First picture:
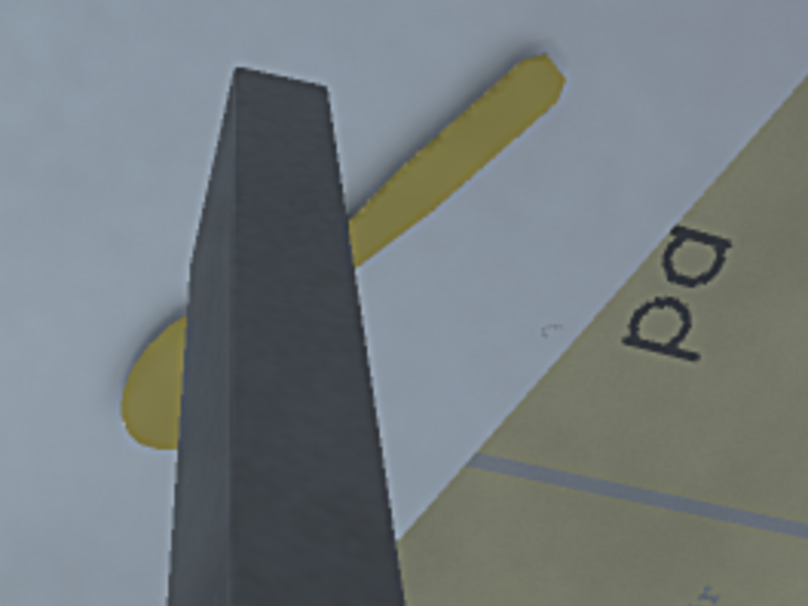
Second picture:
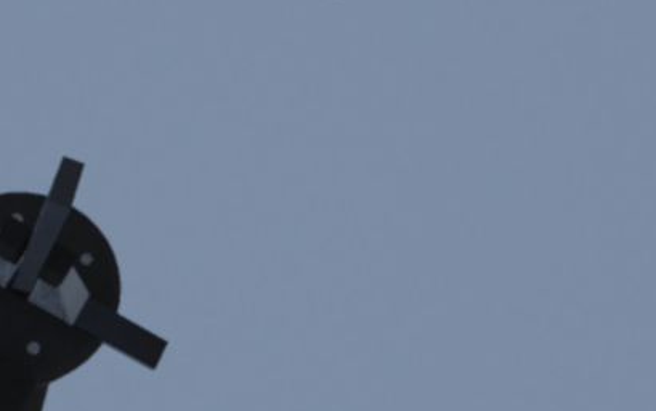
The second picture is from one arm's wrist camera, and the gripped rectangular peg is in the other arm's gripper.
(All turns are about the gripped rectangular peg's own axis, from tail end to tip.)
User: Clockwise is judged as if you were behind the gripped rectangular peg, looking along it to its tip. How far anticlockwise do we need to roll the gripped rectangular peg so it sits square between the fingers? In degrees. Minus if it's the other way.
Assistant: 14
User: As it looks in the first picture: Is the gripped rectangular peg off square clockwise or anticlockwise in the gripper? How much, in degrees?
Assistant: clockwise, 14 deg
